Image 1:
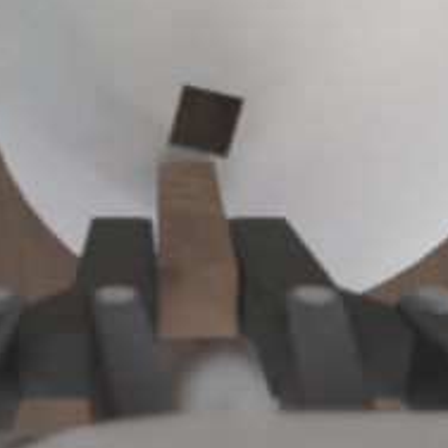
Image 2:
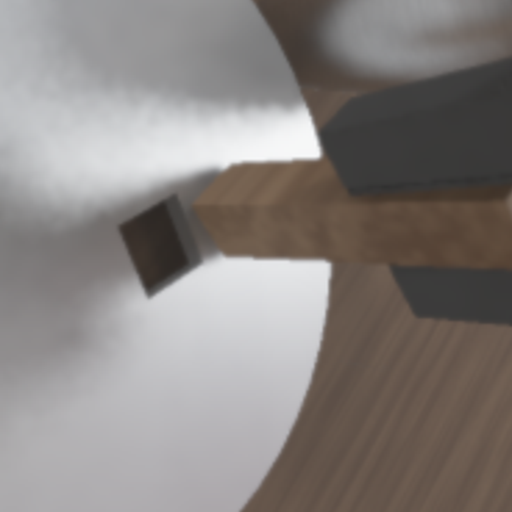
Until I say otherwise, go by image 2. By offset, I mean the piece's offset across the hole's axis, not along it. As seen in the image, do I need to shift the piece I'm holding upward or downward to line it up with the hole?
downward

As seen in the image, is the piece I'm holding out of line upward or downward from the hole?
upward

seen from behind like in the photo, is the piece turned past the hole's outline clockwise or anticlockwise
anticlockwise

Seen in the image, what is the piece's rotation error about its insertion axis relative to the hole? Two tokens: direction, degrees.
anticlockwise 15

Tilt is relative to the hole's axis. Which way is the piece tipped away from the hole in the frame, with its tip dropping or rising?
rising

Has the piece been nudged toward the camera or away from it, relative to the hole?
Away from it
